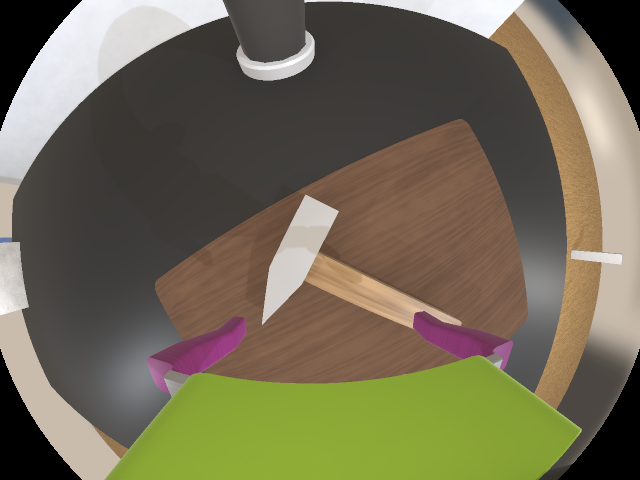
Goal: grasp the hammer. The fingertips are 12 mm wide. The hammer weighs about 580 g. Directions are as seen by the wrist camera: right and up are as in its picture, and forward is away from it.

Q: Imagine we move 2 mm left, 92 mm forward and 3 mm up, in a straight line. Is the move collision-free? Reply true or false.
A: false
